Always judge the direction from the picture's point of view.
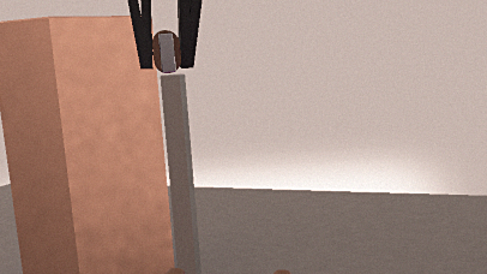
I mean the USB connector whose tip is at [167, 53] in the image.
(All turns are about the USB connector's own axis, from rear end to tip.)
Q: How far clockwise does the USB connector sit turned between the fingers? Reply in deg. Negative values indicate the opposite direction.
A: -4
